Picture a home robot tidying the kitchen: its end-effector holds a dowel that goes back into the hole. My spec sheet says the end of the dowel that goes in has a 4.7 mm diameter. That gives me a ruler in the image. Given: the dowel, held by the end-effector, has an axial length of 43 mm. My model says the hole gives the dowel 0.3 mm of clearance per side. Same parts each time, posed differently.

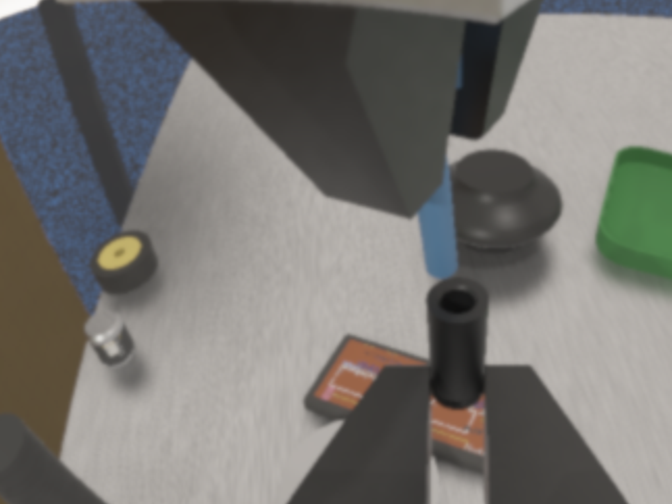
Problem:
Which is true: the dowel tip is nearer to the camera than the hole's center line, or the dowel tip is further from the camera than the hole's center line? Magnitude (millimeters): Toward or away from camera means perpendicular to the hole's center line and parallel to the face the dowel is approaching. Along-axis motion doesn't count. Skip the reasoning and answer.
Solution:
further, 2 mm
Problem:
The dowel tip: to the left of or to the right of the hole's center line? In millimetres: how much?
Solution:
left, 2 mm
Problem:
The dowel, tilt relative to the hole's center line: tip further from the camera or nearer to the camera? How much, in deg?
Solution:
further, 6°

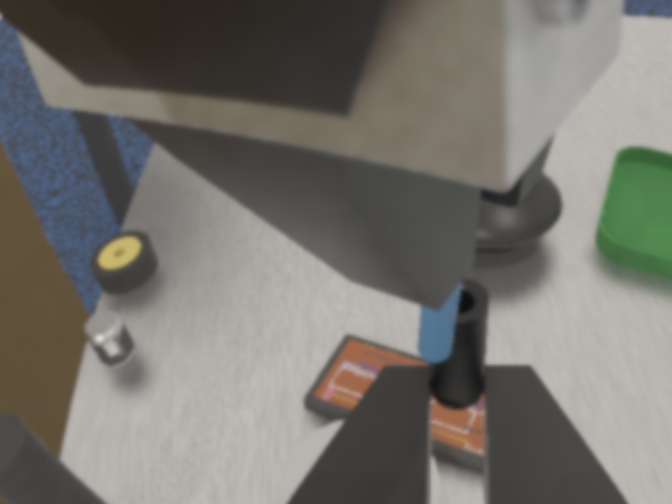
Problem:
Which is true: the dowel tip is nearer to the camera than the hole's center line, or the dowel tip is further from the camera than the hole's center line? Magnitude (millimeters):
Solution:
nearer, 10 mm
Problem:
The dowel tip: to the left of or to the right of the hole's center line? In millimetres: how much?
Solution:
left, 4 mm
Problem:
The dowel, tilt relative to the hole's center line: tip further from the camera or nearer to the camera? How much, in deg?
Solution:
further, 3°

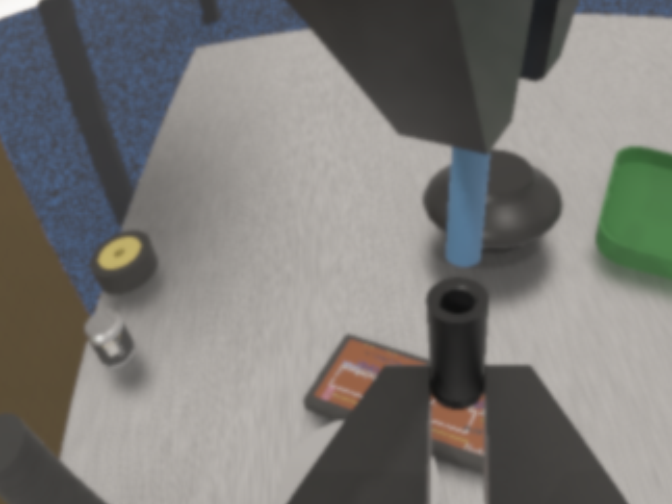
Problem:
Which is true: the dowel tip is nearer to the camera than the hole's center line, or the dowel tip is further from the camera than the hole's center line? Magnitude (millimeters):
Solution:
nearer, 1 mm
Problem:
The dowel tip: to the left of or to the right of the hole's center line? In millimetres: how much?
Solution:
right, 1 mm
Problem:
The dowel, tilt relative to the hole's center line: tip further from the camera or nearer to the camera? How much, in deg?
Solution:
nearer, 5°

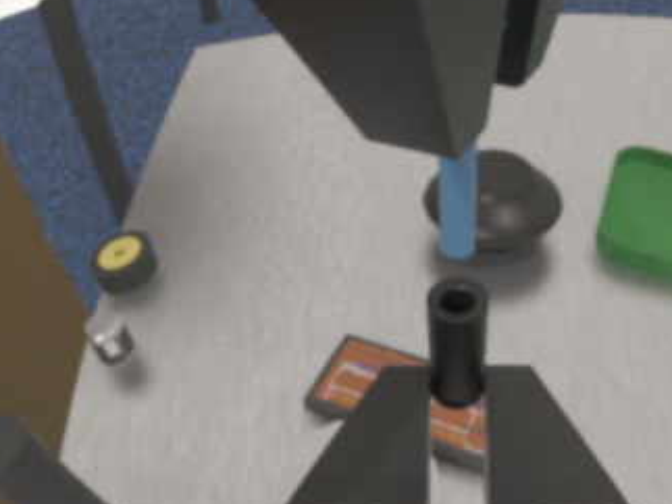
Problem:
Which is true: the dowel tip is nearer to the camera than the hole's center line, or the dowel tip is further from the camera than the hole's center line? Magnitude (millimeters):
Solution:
0 mm
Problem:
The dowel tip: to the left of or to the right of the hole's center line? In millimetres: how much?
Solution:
0 mm
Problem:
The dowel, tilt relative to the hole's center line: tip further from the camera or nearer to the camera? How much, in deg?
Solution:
0°
